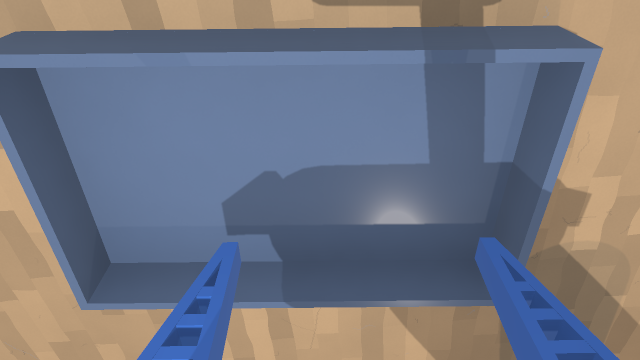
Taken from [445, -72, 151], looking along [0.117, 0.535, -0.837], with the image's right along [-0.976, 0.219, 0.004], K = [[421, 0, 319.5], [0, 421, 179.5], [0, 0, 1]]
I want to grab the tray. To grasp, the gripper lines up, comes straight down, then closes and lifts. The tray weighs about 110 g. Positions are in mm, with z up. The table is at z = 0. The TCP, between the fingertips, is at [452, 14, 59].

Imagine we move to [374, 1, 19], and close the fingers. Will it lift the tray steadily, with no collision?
Yes
